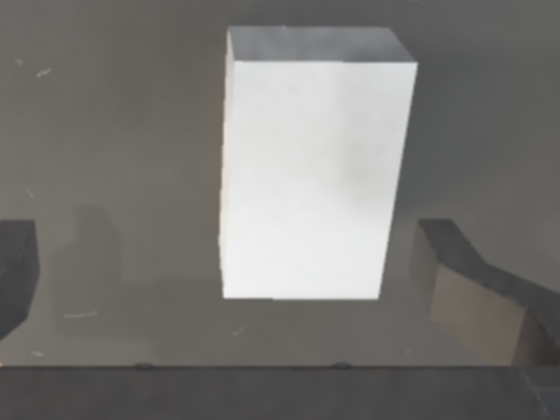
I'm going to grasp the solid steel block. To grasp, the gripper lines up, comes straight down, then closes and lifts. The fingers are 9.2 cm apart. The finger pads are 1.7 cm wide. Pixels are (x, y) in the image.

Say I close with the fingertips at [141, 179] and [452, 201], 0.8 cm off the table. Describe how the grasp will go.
It's held firmly, and lifts cleanly.
